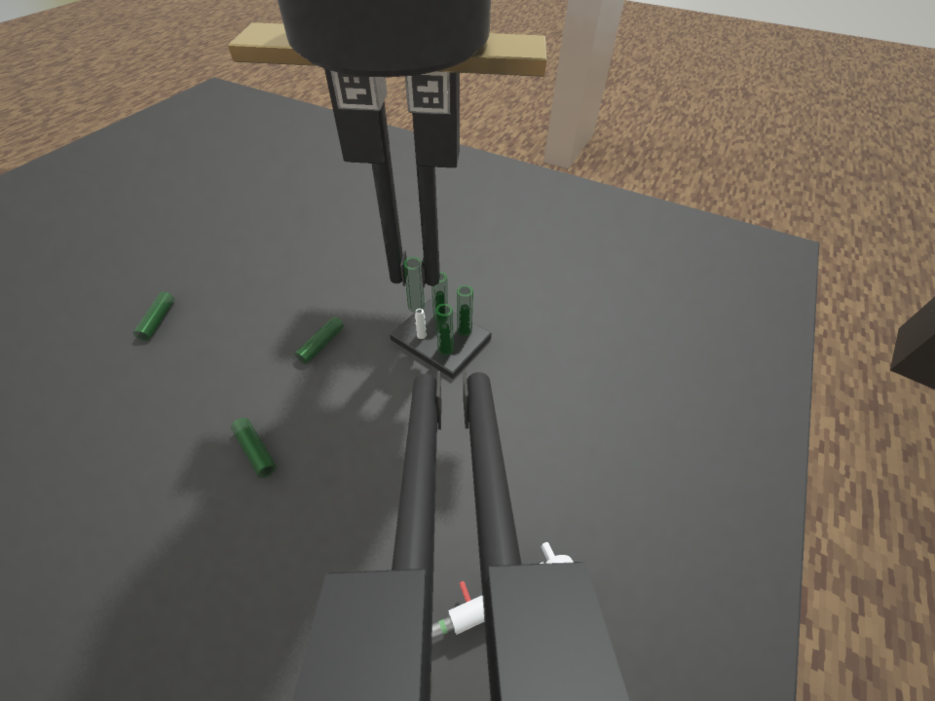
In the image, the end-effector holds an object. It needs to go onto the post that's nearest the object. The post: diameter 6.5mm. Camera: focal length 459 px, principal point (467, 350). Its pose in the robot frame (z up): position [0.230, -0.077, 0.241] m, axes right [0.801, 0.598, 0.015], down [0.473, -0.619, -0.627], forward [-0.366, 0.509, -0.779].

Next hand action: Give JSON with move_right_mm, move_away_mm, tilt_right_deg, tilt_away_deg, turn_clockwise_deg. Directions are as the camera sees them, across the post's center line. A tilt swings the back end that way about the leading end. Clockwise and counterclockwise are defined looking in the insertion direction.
{"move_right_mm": 1.6, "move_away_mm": 1.4, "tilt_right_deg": -1, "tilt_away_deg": 5, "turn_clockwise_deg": 0}
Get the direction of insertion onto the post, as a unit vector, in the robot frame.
[0.00, 0.00, -1.00]
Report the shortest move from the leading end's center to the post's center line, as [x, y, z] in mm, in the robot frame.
[0.2, 2.1, 0.0]
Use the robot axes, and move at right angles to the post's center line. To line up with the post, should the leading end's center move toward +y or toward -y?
+y
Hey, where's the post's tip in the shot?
(419, 311)
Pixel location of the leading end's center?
(416, 306)
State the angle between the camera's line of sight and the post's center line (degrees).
44
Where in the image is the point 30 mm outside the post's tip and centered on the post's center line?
(415, 275)
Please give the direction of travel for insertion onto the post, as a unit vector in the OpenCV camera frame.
[-0.01, 0.63, 0.78]
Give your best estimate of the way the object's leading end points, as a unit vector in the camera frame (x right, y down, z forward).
[-0.05, 0.56, 0.83]
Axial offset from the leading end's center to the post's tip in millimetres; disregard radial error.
6.2 mm
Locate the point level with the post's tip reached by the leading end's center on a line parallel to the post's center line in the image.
(416, 313)
